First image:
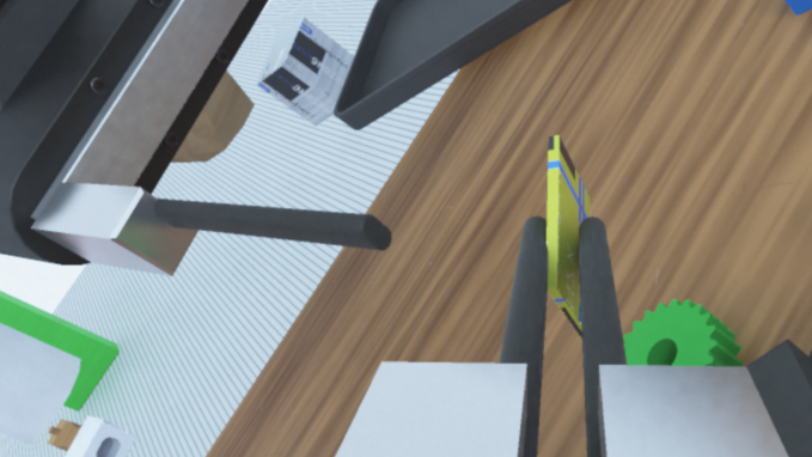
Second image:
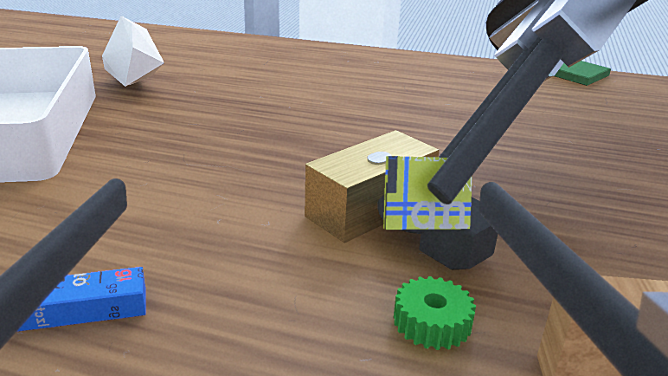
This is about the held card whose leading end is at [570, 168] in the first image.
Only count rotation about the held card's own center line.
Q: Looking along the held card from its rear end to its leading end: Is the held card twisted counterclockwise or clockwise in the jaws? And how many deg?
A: 16° counterclockwise
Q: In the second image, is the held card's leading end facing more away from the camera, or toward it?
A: Toward
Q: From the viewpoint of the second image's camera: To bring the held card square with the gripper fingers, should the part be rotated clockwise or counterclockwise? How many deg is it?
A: 16° counterclockwise
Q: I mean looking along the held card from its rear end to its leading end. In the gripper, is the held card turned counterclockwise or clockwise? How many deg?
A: 16° counterclockwise
